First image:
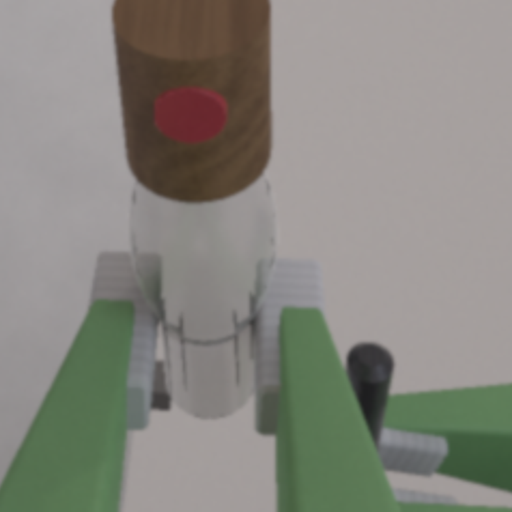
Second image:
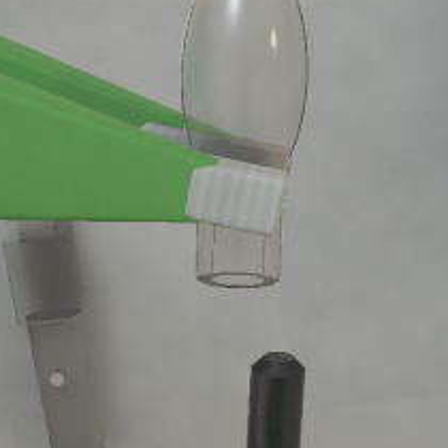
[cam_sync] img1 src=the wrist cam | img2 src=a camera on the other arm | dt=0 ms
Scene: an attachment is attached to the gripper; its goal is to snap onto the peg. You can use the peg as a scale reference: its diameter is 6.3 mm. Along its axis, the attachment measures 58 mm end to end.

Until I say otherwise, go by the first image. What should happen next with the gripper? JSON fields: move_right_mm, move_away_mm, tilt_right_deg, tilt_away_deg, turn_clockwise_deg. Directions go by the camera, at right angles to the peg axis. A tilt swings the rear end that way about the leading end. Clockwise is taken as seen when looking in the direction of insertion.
{"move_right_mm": 19.8, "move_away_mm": 9.1, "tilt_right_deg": 4, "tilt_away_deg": 2, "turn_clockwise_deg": 0}
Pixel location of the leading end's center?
(211, 378)
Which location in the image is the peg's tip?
(371, 355)
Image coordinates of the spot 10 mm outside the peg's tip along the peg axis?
(380, 304)
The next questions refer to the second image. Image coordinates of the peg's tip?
(278, 356)
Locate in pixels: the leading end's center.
(237, 279)
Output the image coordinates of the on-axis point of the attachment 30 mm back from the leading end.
(245, 49)
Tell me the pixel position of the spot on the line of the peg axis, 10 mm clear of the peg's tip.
(284, 271)
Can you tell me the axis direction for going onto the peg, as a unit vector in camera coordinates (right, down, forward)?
[-0.06, 0.98, 0.19]
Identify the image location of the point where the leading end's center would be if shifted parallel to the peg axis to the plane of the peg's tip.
(236, 301)
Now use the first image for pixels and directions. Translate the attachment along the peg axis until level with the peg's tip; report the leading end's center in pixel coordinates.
(210, 393)
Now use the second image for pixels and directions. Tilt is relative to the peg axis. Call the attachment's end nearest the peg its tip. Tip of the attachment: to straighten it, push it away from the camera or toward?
Away
